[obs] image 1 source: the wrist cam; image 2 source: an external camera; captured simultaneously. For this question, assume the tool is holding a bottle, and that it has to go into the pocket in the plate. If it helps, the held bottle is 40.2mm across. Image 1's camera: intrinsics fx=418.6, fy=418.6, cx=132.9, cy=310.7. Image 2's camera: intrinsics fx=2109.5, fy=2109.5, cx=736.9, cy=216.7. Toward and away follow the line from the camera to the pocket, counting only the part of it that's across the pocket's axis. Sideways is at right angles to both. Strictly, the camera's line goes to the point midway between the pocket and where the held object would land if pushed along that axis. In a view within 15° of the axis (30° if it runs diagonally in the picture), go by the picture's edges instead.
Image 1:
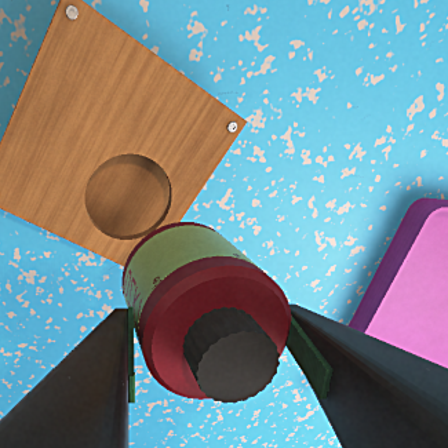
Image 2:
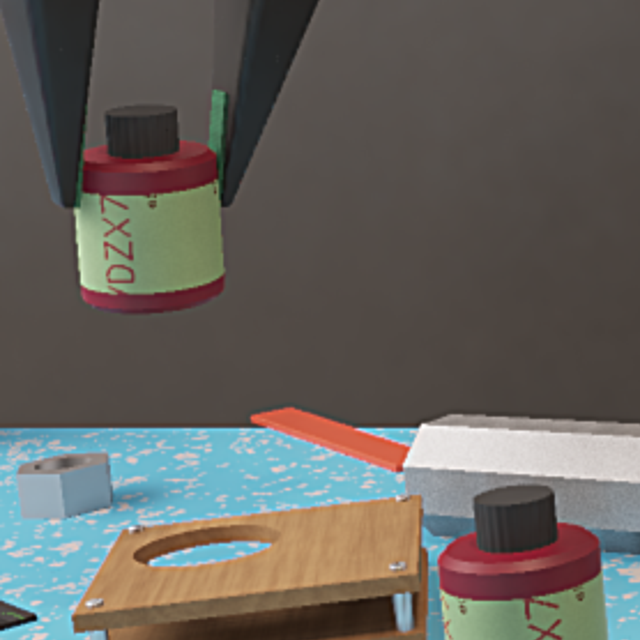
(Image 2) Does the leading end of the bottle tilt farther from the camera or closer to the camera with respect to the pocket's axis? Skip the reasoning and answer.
Farther

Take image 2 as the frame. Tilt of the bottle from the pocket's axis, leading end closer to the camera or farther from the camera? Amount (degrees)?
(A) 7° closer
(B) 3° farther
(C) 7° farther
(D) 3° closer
C

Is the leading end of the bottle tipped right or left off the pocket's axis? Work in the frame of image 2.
Left

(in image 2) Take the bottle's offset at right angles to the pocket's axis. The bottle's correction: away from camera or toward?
Away from the camera.
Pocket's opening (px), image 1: (128, 199)
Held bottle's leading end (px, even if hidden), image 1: (178, 277)
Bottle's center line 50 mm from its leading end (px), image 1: (230, 356)
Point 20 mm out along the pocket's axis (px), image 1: (135, 214)
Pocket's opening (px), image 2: (207, 545)
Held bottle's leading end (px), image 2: (154, 297)
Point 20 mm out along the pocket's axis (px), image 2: (199, 479)
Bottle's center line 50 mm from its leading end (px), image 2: (142, 129)
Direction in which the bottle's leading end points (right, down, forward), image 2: [0.01, 0.97, 0.22]
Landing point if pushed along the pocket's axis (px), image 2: (185, 549)
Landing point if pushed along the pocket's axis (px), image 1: (142, 201)
